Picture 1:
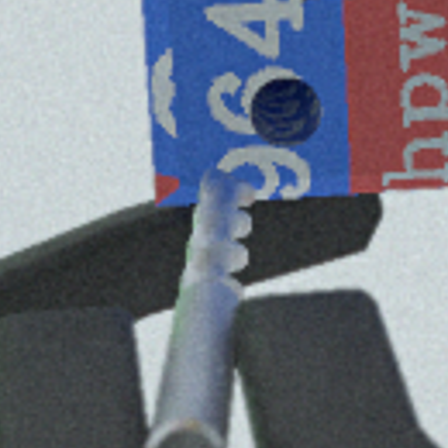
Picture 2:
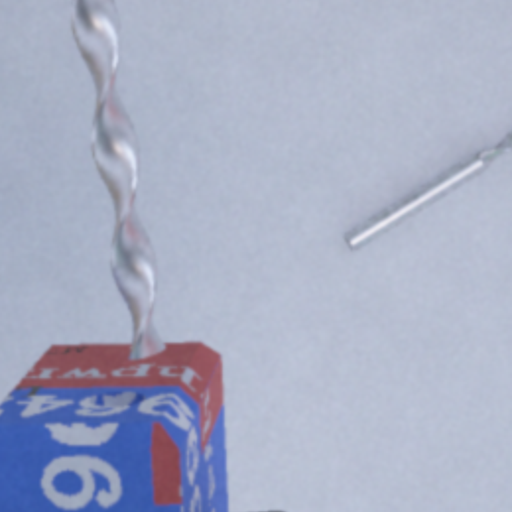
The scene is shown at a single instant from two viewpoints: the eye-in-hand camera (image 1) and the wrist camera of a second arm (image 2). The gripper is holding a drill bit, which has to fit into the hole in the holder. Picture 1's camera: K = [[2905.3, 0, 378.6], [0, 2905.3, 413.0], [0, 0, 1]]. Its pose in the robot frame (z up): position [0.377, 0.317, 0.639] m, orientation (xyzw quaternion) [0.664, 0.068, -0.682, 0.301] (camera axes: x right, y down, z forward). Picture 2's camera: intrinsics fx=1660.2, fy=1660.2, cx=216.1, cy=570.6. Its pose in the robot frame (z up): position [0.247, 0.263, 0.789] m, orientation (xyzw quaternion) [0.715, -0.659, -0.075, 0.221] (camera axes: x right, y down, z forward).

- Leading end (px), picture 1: (228, 187)
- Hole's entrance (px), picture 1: (285, 112)
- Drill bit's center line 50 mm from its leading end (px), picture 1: (195, 397)
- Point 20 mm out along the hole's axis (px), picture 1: (304, 198)
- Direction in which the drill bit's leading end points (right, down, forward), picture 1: [-0.02, -0.27, 0.96]
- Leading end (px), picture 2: (147, 353)
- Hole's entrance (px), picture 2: (117, 399)
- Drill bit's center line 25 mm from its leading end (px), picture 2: (96, 25)
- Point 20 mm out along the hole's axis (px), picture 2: (100, 151)
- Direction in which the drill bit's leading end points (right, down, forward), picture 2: [0.13, 0.91, 0.40]
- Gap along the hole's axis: 4.8 mm
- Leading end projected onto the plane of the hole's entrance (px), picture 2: (151, 412)
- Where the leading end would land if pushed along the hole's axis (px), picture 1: (225, 167)
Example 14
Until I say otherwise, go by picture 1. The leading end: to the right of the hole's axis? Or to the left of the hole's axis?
Left
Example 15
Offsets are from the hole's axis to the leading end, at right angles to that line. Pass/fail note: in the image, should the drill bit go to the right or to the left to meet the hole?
To the right
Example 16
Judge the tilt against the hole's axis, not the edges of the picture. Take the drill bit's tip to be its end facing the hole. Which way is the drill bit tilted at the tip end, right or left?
Right
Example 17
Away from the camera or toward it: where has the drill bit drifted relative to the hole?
Away from it
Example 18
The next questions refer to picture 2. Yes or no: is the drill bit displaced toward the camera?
Yes
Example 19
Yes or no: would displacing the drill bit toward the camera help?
No
